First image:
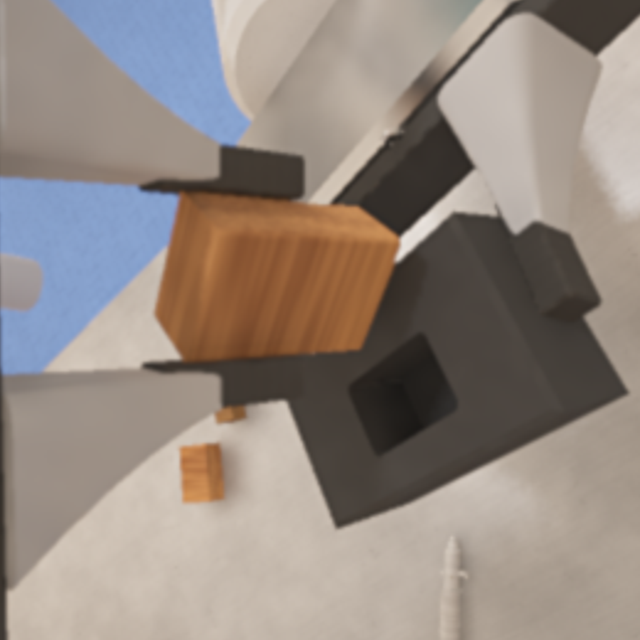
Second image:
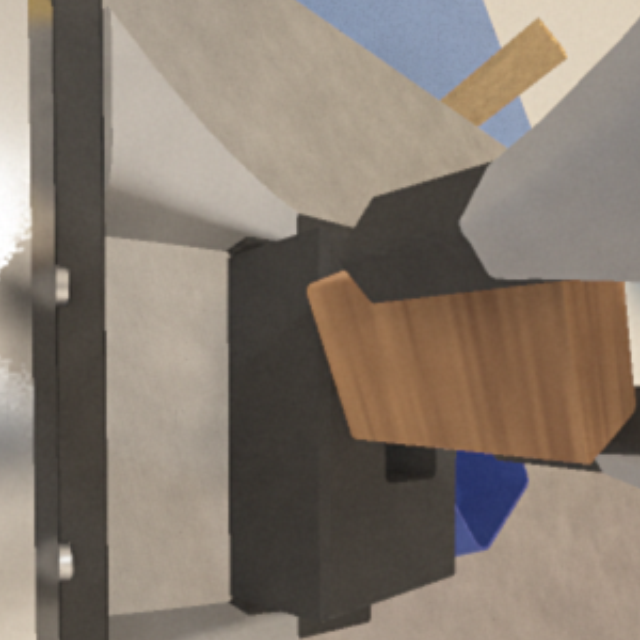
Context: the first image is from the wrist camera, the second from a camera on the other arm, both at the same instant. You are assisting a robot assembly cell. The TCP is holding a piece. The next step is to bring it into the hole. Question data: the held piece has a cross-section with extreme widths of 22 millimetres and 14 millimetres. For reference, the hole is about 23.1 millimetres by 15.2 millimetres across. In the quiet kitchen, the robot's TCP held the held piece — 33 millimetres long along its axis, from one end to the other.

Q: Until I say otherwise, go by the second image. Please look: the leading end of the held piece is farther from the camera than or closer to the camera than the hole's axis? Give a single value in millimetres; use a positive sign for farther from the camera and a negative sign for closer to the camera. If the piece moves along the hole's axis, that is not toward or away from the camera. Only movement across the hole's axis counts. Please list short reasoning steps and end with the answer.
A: The second image: tip at [365, 349], hole at [411, 415]
The first image: tip at [357, 278], hole at [398, 396]
Let g be the gap along the axis, d the offset away from the second image's camera, and s the offset downward in the second image
s ≈ -10.7 mm
In the second image it looks -6.3 mm out along the axis: 0.8 g + 0.59 d + 0.04 s = -6.3
In the first image it looks -21.8 mm across the axis (down is positive): 0.91 d + 0.41 s = -21.8
Solving: g = 6.8 mm, d = -19.1 mm
Answer: -19.1
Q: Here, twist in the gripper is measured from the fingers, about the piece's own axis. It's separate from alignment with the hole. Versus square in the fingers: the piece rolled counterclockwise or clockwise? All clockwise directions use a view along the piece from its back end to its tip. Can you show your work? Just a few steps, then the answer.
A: Across its tip, its midline runs from [342, 271] to [385, 419]
Square in the fingers, that would run from [316, 294] to [405, 395]
So it's rolled about 30° clockwise
Answer: Clockwise
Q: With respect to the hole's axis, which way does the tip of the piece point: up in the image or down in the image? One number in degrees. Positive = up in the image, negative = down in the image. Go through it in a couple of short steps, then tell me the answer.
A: Tip at [365, 349]
30 mm back along its center line: [569, 340]
If it were straight, that would be at [576, 322]
The difference has a component of 18.9 px down in the image
At about 9.61 px/mm, that's 18.9 / 9.61 = 2.0 mm
Its back end leans asin(2.0 / 30) = 4° that way, so its tip points up in the image
Answer: 4
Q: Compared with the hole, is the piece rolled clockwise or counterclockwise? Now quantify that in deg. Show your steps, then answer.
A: Across its tip, its midline runs from [342, 271] to [385, 419]
Matched to the hole, that would run from [369, 270] to [361, 427]
So it's rolled about 27° counterclockwise
Answer: Counterclockwise, 27°
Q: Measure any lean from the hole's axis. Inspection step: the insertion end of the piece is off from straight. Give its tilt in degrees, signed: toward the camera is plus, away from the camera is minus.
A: -4°
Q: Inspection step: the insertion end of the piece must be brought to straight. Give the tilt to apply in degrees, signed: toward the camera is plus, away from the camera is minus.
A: 4°
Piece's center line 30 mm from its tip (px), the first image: [204, 277]
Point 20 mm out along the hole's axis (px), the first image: [316, 411]
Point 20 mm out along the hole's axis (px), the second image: [517, 412]
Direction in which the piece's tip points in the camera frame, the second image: [-0.73, -0.09, 0.68]
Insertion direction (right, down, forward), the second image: [-0.77, -0.01, 0.64]
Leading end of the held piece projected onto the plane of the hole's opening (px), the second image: [330, 353]
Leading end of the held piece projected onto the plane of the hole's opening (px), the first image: [382, 278]
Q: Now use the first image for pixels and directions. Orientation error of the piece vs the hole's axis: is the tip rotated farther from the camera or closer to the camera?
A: Closer
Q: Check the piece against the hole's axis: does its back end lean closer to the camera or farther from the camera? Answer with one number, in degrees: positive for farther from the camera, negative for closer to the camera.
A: 5
